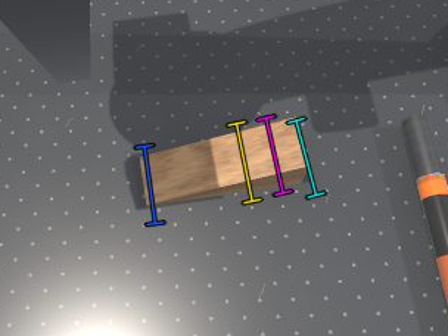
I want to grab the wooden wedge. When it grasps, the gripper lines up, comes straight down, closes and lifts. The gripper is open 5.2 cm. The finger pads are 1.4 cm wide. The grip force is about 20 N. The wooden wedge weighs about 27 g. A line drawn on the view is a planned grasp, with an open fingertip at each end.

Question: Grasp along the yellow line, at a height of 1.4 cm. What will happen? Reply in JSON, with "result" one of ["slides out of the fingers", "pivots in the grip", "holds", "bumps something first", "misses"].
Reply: {"result": "holds"}
